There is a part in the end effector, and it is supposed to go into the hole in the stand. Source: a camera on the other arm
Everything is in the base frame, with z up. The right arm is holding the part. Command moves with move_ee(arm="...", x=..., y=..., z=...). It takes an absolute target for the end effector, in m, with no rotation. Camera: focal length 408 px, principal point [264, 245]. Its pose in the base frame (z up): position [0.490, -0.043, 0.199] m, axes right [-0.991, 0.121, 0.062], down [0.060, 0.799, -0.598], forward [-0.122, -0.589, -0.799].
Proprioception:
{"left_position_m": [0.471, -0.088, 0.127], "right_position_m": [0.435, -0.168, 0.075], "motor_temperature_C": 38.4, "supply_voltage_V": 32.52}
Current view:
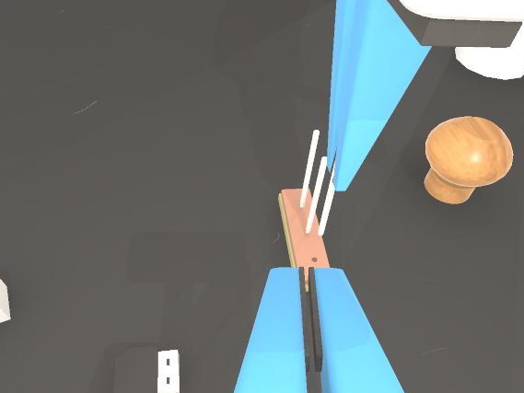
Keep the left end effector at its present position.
move_ee(arm="left", x=0.471, y=-0.088, z=0.127)

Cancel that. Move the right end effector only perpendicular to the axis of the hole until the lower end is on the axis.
move_ee(arm="right", x=0.435, y=-0.167, z=0.075)
